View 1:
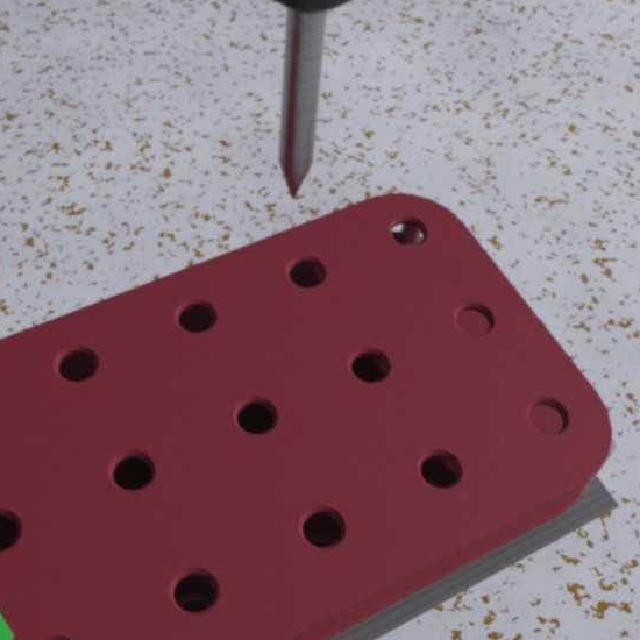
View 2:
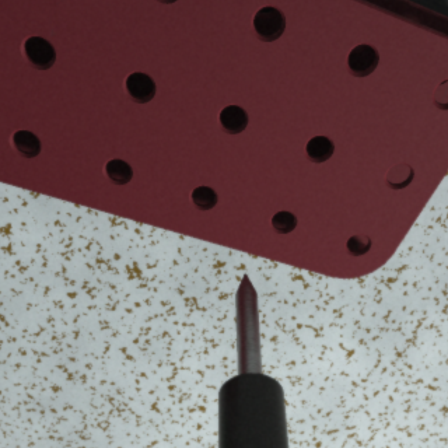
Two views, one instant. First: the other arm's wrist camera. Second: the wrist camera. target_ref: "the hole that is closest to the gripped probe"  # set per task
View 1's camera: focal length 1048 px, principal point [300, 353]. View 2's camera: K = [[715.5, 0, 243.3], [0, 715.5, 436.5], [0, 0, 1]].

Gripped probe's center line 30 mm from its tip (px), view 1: [305, 29]
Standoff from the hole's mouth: 65.6 mm
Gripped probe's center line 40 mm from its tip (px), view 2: [251, 404]
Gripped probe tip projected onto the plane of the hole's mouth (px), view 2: [239, 123]
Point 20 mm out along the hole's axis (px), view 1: [261, 362]
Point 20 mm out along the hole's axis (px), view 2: [233, 158]
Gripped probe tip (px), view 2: [245, 275]
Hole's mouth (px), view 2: [232, 119]
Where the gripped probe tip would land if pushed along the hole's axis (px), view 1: [266, 413]
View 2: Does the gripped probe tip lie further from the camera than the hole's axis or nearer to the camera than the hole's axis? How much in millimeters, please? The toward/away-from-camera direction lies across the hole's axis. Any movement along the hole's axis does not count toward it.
Further, 1.2 mm
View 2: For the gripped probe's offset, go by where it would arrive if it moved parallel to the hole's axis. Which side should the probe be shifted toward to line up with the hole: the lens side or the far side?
the lens side
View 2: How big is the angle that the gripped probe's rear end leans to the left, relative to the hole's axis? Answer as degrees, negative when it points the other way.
0
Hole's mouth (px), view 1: [255, 415]
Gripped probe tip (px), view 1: [293, 195]
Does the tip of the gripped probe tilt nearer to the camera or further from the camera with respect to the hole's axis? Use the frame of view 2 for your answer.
Further
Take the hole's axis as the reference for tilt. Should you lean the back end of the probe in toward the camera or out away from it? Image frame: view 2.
away
